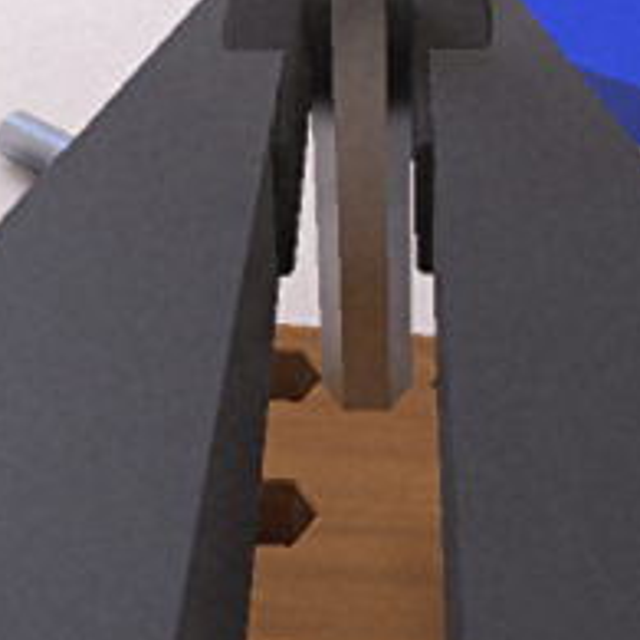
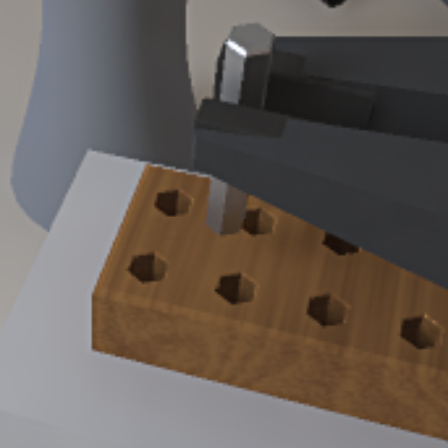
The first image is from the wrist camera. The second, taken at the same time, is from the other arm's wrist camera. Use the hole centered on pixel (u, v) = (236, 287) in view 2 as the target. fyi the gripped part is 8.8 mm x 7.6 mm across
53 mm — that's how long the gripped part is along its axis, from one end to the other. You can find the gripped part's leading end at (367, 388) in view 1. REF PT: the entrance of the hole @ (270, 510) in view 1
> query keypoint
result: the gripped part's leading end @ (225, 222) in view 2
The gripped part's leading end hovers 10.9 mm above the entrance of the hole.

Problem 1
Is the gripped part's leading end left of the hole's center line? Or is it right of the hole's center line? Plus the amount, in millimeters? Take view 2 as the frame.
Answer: left, 5 mm
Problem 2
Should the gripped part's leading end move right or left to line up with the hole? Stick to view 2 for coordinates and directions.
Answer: right
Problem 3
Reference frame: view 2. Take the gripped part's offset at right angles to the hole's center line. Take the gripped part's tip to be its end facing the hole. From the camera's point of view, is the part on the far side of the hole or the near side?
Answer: The far side
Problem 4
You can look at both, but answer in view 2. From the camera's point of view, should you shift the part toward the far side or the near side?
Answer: The near side
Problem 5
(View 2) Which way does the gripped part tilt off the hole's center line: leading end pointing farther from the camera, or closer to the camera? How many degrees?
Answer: farther, 7 degrees
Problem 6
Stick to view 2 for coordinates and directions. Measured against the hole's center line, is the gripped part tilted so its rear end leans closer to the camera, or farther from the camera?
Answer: closer
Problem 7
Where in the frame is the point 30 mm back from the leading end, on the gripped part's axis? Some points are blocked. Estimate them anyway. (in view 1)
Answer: (361, 119)
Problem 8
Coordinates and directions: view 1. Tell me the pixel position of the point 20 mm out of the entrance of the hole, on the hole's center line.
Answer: (286, 343)
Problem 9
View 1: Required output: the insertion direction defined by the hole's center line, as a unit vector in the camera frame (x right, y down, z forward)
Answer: [-0.12, 0.90, 0.42]
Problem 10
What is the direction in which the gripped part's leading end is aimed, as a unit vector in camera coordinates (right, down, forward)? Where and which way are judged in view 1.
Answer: [0.00, 0.90, 0.44]
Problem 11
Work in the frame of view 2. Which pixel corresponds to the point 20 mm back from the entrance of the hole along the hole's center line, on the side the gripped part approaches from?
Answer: (247, 225)
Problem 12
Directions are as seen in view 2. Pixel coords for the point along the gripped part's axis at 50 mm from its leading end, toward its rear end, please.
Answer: (249, 51)
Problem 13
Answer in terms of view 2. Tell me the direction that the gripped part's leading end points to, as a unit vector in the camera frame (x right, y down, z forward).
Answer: [0.02, 0.53, 0.85]
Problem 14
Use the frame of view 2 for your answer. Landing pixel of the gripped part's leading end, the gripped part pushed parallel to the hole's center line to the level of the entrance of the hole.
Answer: (220, 255)
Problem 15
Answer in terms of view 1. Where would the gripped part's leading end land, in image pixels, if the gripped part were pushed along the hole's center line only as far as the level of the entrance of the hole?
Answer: (356, 473)
